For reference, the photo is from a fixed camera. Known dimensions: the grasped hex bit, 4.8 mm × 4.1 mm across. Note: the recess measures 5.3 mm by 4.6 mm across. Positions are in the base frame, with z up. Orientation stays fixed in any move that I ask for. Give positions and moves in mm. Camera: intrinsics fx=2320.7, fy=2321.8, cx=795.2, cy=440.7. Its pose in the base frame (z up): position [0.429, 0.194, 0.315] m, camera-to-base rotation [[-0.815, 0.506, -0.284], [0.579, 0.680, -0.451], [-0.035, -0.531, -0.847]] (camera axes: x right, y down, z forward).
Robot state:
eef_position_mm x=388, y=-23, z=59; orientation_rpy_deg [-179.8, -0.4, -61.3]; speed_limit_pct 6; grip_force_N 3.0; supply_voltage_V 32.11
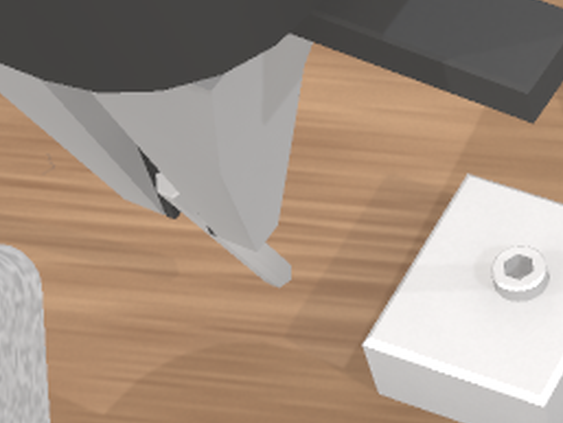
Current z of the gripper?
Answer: 59
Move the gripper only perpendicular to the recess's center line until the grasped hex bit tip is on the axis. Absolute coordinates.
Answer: x=356, y=-3, z=59
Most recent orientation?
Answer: [-179.8, -0.4, -61.3]
